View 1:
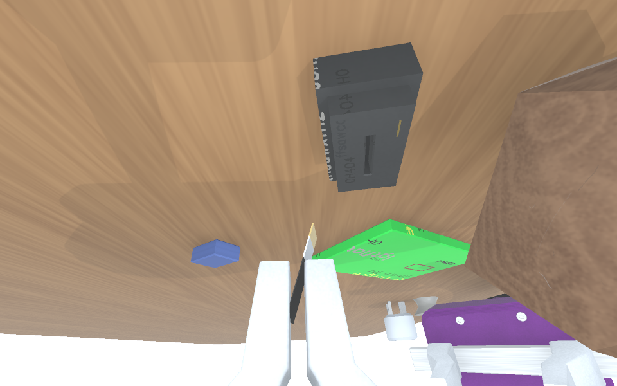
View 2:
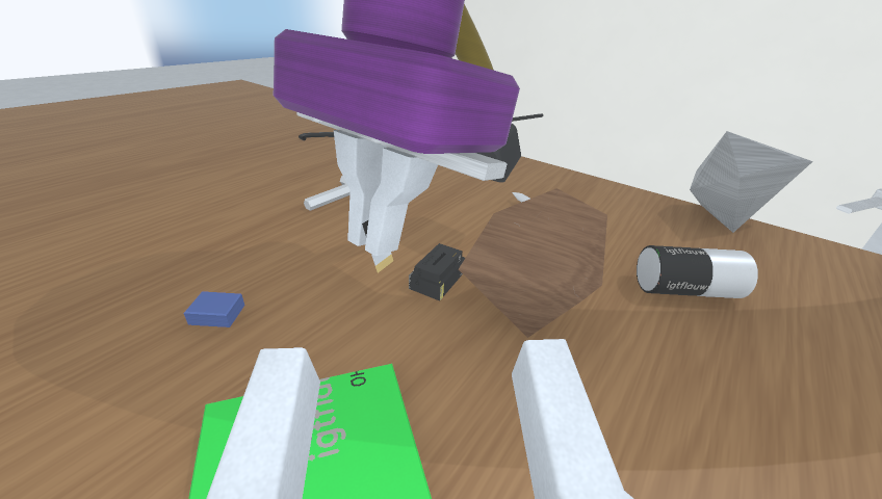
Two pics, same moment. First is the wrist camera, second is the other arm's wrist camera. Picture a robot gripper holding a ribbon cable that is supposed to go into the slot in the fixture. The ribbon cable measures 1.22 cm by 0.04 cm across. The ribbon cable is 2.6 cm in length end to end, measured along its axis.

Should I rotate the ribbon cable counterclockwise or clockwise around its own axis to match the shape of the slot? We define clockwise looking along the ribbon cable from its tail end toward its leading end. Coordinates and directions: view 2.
Counterclockwise

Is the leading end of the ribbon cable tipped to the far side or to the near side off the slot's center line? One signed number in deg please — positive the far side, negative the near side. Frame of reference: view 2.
-10

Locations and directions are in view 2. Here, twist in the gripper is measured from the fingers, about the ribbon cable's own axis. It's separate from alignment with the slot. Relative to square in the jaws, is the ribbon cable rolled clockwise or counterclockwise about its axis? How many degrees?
Counterclockwise, 8 deg

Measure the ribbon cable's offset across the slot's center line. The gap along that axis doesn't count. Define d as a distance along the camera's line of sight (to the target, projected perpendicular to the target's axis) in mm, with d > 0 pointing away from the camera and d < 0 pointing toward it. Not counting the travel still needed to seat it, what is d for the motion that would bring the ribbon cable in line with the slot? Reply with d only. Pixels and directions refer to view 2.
14.8

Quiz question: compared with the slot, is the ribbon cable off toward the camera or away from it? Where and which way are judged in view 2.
Toward it
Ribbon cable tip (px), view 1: (314,231)
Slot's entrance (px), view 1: (368,157)
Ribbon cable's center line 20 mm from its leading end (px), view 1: (295,299)
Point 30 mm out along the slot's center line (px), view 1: (397,306)
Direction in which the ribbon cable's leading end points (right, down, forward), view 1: [0.26, -0.85, 0.45]
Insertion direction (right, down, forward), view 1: [-0.05, -0.87, 0.50]
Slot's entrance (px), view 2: (439,258)
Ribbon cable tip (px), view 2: (385,266)
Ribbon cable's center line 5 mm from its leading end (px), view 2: (382,257)
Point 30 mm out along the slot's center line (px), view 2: (442,208)
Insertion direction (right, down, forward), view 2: [-0.05, 0.84, 0.54]
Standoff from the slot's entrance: 0.0046 m
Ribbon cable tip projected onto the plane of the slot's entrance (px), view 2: (385,274)
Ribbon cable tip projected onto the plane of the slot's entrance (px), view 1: (314,217)
